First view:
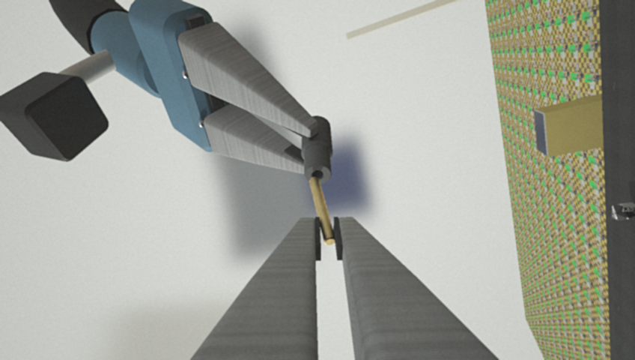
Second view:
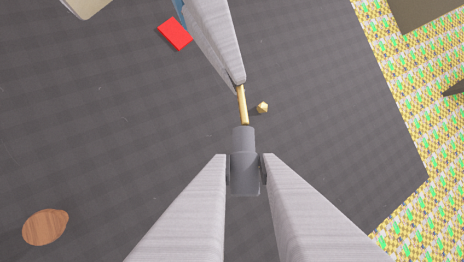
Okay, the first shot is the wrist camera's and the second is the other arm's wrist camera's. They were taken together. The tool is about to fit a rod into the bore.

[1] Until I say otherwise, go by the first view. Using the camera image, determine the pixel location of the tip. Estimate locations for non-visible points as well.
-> [314, 180]
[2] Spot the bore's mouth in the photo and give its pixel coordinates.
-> [317, 174]
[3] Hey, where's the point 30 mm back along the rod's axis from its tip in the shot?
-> [326, 229]
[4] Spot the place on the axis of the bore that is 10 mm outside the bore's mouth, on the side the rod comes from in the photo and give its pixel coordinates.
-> [318, 190]
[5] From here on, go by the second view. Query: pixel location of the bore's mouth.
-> [243, 129]
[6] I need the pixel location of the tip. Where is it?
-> [245, 124]
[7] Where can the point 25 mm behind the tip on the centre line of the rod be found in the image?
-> [239, 88]
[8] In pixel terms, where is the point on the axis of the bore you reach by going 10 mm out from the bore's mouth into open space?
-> [242, 112]
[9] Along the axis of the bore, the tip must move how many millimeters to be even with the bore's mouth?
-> 2.0 mm
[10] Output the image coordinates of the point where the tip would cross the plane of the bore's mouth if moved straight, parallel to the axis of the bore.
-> [245, 128]
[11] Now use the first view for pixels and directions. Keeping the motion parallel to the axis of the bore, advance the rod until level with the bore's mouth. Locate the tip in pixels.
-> [313, 176]
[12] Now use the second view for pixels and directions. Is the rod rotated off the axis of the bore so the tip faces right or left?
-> right
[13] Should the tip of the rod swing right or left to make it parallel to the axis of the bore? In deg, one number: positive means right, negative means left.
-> -5.9
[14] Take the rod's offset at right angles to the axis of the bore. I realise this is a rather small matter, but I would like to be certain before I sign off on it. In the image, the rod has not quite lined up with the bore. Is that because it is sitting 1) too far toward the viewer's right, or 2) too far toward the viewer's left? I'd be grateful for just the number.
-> 1
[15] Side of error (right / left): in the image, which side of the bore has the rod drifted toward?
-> Right
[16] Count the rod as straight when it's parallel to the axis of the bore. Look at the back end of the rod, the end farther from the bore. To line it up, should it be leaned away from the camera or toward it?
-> Toward it
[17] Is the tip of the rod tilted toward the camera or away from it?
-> toward
